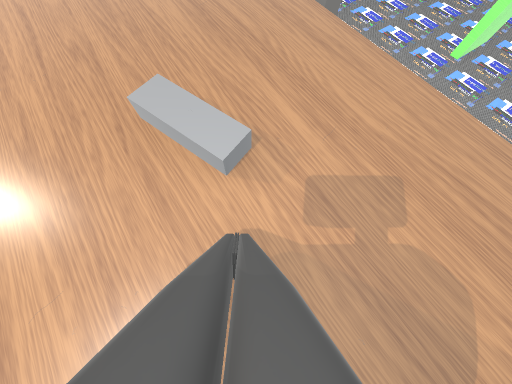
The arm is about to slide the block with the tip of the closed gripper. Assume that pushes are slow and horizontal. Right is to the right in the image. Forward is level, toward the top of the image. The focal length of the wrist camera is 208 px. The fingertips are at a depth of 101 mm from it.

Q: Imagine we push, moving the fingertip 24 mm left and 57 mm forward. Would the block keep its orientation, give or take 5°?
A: No

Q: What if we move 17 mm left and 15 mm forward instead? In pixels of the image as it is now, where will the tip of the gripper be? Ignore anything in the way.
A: (205, 215)
